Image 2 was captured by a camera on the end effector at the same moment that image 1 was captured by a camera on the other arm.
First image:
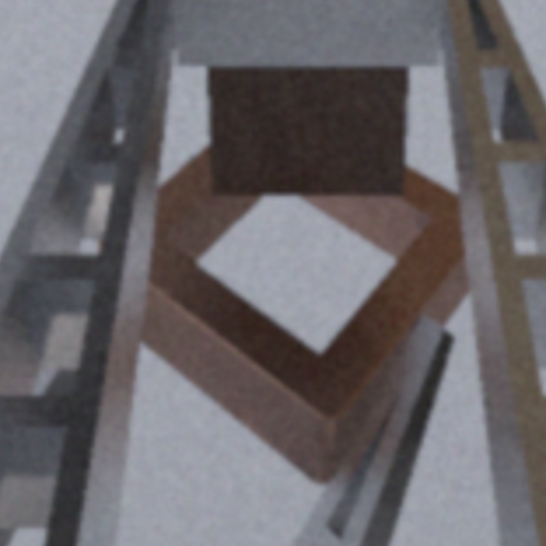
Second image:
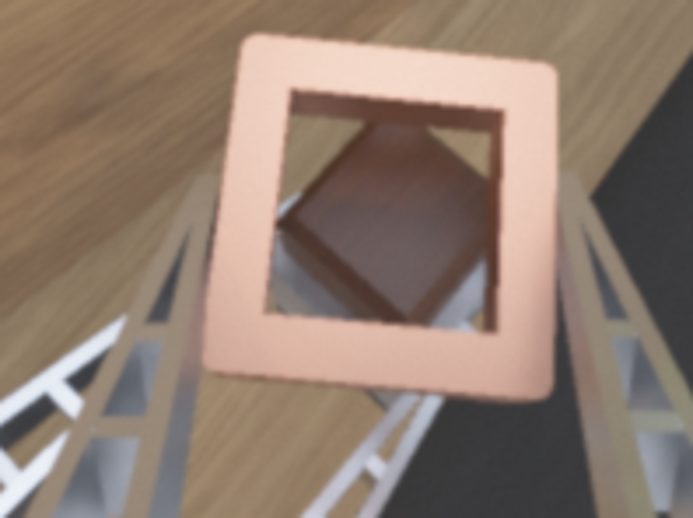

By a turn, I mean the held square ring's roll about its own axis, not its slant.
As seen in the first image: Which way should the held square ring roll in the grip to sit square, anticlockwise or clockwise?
clockwise

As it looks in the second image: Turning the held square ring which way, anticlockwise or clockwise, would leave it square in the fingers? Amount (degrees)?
5 deg anticlockwise

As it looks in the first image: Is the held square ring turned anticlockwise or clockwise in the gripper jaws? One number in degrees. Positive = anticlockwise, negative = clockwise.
5

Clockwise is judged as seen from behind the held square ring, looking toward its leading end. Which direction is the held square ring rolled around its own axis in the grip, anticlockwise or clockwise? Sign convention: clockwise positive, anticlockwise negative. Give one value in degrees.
5
